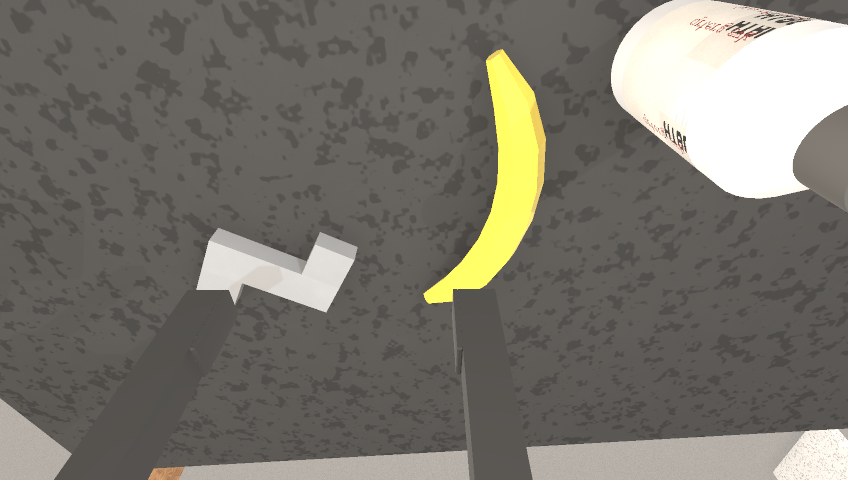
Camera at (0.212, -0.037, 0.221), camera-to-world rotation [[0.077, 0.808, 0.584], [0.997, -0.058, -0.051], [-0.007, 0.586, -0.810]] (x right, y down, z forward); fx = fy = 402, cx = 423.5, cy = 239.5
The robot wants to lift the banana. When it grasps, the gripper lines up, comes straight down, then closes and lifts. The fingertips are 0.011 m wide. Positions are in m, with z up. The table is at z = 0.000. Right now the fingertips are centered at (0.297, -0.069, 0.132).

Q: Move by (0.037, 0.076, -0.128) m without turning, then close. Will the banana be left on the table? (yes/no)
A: no

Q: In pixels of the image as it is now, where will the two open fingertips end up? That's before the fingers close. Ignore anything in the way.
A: (459, 189) and (569, 188)
